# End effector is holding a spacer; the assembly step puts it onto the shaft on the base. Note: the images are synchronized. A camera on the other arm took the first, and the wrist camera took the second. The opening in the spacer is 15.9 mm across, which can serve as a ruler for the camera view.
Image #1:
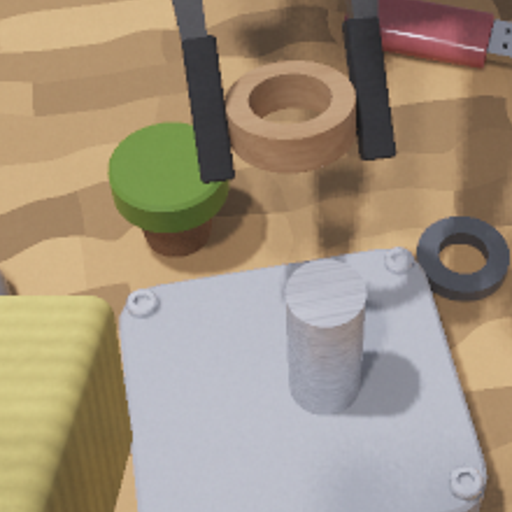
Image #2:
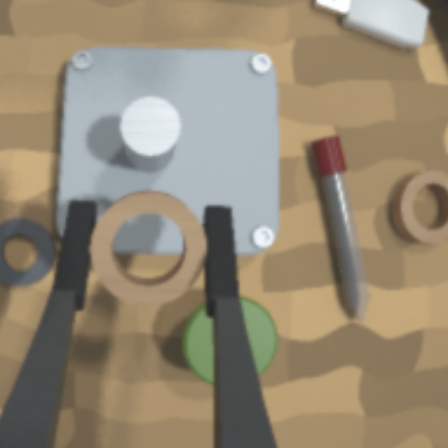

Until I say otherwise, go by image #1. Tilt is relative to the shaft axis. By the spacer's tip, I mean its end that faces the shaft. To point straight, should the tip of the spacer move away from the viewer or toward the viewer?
away
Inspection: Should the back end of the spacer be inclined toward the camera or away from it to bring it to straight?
The back end should be inclined 9° toward the camera.
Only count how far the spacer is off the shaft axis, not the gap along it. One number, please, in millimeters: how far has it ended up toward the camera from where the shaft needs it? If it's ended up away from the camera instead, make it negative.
-29.4 mm
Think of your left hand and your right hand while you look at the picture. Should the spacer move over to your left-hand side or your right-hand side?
It should move over to the right-hand side.
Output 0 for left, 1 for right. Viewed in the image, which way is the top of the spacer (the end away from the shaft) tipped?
0
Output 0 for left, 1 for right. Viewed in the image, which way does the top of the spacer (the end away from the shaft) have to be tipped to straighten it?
1
